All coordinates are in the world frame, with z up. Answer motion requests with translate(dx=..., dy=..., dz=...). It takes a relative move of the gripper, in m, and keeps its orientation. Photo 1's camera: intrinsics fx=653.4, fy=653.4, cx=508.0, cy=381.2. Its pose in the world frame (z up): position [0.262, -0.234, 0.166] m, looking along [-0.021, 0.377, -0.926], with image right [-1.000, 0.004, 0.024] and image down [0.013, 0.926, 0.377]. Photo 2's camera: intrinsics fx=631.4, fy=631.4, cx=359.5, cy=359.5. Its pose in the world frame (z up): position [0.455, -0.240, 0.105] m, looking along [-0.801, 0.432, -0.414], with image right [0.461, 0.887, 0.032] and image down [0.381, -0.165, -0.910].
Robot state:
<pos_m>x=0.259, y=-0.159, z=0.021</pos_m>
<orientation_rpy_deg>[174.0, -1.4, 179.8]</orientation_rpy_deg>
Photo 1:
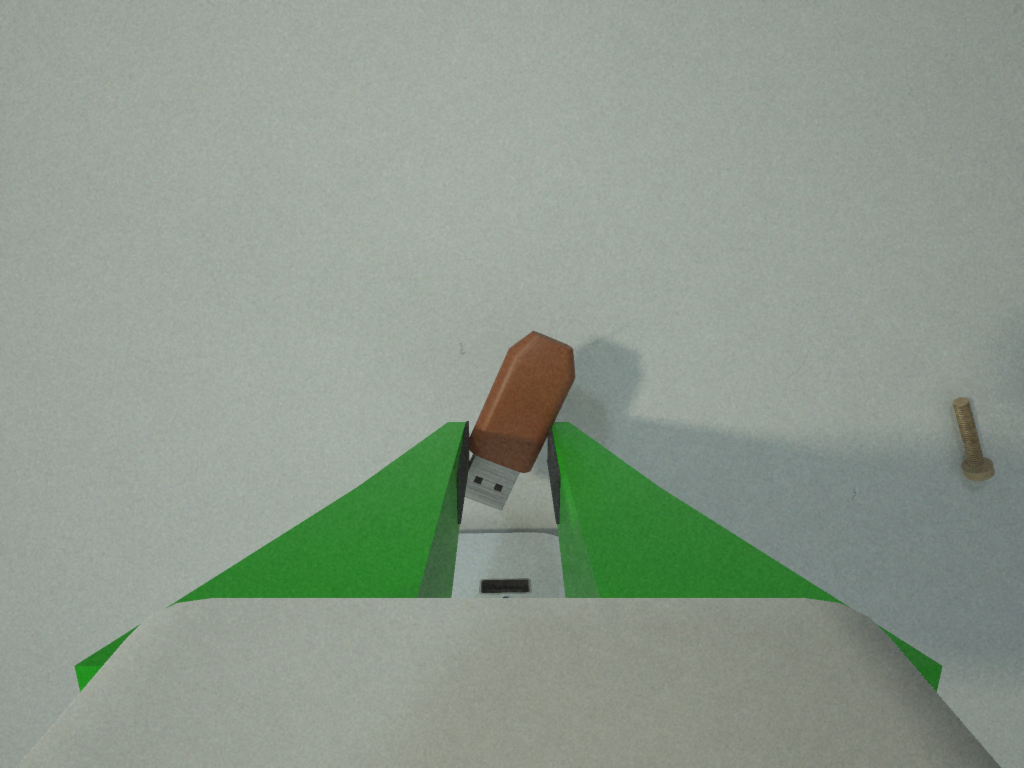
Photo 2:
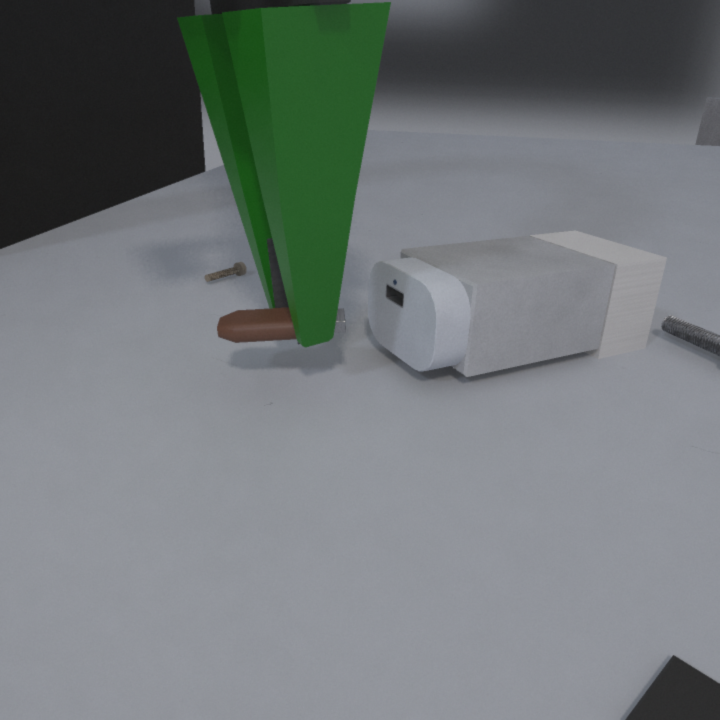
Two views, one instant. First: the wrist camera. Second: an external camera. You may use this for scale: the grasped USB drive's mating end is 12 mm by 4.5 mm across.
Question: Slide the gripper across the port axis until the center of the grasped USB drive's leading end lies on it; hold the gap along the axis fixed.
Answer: translate(dx=-0.006, dy=0.000, dz=0.004)

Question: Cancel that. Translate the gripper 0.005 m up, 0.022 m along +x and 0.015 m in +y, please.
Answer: translate(dx=0.022, dy=0.015, dz=0.005)
